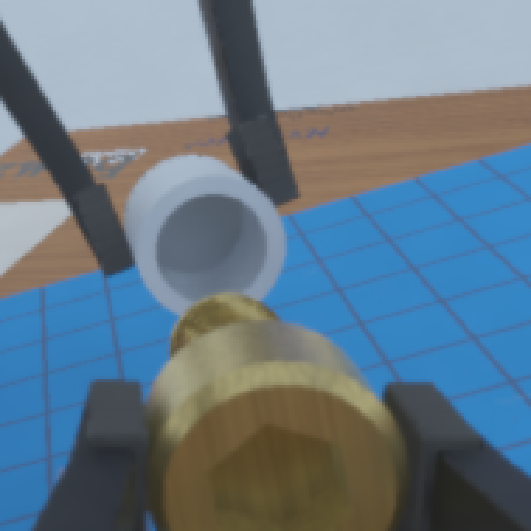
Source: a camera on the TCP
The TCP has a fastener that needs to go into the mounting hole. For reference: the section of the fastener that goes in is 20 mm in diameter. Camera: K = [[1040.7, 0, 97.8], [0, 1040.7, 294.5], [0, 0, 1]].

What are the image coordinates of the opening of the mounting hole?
(211, 249)

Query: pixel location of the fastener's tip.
(226, 348)

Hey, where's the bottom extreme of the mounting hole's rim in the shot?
(210, 303)

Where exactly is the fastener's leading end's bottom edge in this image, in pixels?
(225, 399)

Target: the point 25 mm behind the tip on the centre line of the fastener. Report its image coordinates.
(247, 405)

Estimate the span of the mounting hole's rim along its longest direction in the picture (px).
113

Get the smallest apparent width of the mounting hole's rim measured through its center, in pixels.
107

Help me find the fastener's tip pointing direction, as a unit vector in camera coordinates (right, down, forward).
[0.00, -0.27, 0.96]

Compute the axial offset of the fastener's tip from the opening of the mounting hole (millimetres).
30

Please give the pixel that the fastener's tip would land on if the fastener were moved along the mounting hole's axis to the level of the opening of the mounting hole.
(197, 298)

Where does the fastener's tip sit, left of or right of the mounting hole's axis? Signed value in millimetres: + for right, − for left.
-2

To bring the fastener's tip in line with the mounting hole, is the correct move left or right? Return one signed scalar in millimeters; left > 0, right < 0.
-2

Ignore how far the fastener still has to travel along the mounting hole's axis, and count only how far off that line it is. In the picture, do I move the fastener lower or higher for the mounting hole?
Move it higher in the picture.

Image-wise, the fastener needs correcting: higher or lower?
Higher

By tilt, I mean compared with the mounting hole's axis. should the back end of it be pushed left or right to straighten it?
right

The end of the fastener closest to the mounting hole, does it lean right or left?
It leans right.

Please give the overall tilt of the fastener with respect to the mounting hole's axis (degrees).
4
